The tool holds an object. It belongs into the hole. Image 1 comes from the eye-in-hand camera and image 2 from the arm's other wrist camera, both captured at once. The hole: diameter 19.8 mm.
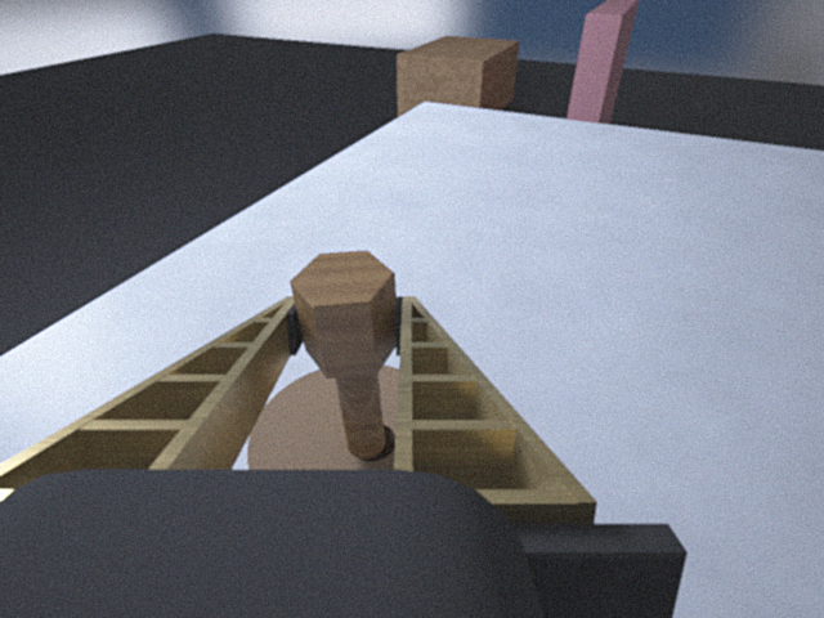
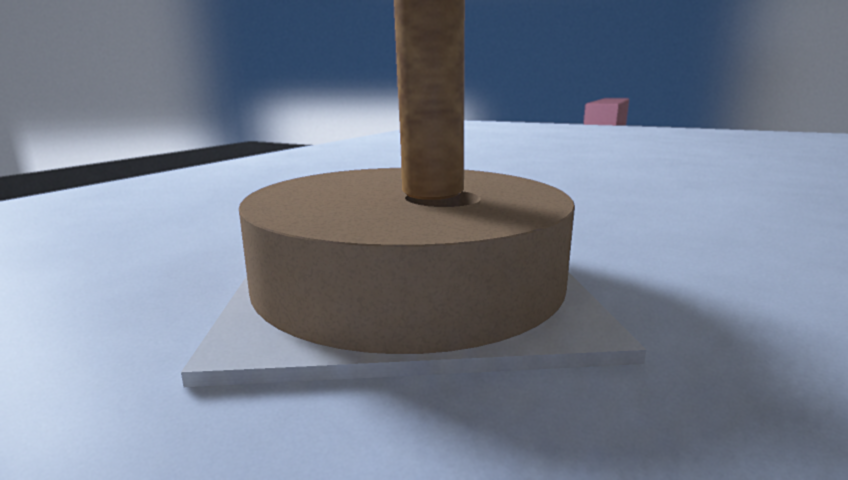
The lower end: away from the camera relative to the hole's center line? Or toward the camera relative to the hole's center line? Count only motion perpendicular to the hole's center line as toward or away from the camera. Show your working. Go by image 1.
Image 1: lower end at [366, 443], hole at [372, 441]
Image 2: lower end at [433, 192], hole at [442, 197]
Let g be the gap along the axis, d the offset away from image 1's camera, and s the offset to the right in image 1
s ≈ -2.8 mm
In image 1 it looks -0.4 mm out along the axis: 0.61 g + 0.79 d + 0.01 s = -0.4
In image 2 it looks 1.4 mm out along the axis: 0.97 g + 0.22 d + 0.04 s = 1.4
Solving: g = 2.0 mm, d = -2.0 mm
So: toward
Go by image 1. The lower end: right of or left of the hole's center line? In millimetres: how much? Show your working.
Lower end at [366, 443], hole at [372, 441]
Gap along the axis ≈ 2.0 mm
Pushed straight in, it lands at [366, 446]
Its miss has a component of 6.8 px left
Scale that way ≈ 2.43 px/mm
Offset = 6.8 / 2.43 = 2.8 mm
So: left, 2.8 mm
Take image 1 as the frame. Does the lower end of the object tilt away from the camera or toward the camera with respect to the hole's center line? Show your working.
Lower end at [366, 443]
50 mm back along its center line: [353, 357]
If it were straight, that would be at [358, 352]
The difference has a component of 4.1 px toward the camera
At about 1.96 px/mm, that's 4.1 / 1.96 = 2.1 mm
Its tail end leans asin(2.1 / 50) = 2° that way, so its lower end points away from the camera
So: away
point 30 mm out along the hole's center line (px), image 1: [369, 391]
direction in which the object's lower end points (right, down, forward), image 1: [0.03, 0.77, 0.63]
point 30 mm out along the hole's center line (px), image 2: [444, 76]
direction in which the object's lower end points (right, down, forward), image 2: [0.03, 0.94, 0.35]
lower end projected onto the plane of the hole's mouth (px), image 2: [433, 199]
